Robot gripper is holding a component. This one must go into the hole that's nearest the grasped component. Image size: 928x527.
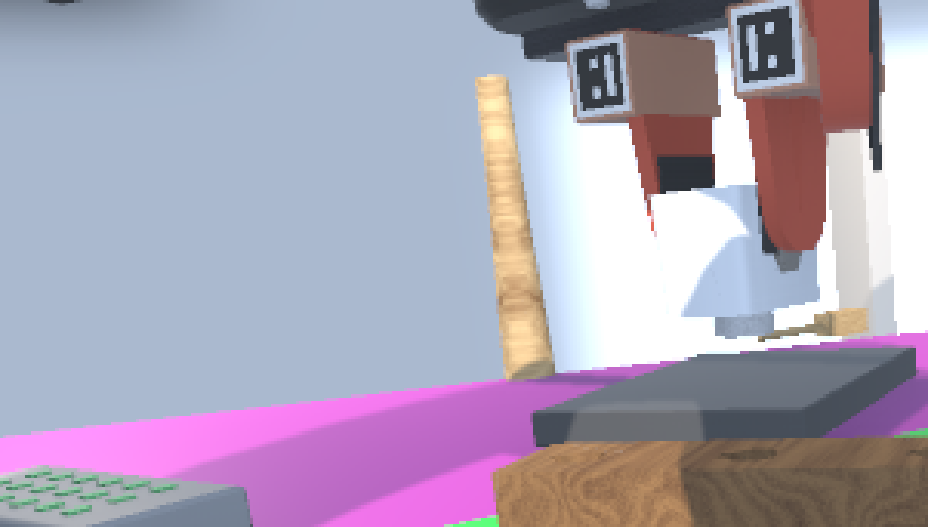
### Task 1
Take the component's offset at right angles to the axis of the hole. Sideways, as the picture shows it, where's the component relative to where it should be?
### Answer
Too far right

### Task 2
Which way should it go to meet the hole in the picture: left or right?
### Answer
Left
